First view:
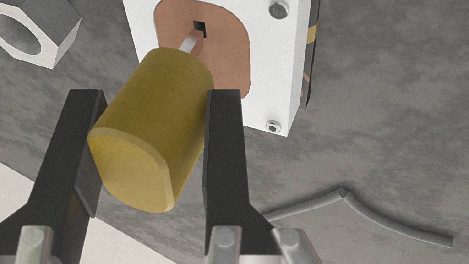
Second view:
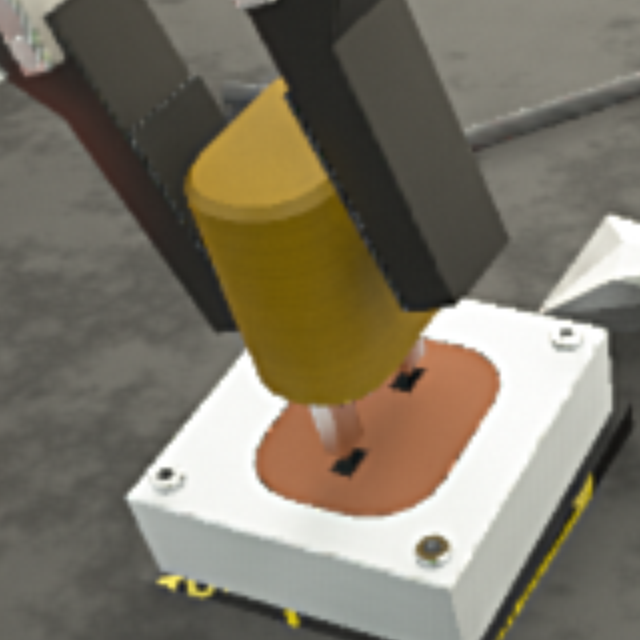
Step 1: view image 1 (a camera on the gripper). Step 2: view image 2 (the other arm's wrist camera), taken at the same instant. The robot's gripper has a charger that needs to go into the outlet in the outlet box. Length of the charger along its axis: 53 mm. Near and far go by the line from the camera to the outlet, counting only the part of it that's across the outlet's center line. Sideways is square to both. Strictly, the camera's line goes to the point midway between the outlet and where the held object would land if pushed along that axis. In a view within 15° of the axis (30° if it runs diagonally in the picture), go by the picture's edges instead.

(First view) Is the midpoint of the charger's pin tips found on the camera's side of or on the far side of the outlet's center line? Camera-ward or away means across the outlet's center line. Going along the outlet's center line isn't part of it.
Far side
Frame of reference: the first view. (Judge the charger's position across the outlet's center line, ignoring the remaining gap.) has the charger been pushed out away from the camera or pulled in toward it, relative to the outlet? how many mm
pushed out away from the camera, 0.9 mm
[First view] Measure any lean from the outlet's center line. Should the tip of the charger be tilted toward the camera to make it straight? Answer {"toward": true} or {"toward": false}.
{"toward": true}
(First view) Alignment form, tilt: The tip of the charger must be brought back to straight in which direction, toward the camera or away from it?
The tip must be brought back 2° toward the camera.
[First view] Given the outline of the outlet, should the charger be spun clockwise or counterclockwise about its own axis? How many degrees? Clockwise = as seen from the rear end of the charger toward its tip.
2 degrees counterclockwise
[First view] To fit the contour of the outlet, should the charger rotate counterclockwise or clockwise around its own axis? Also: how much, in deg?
2 degrees counterclockwise
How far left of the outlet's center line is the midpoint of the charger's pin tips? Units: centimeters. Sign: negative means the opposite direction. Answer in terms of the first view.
-0.06
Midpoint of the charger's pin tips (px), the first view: x=200, y=61
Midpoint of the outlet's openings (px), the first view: x=202, y=54
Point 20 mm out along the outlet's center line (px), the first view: x=179, y=91
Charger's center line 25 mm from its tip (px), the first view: x=171, y=109
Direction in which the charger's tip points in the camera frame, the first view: [0.33, -0.72, 0.61]
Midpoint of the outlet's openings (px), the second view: x=378, y=419
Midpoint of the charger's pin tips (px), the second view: x=378, y=402
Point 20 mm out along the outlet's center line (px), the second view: x=355, y=329
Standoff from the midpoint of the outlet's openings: 0.28 cm
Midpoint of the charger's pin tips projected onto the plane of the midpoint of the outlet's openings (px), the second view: x=381, y=414
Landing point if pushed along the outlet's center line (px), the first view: x=203, y=56
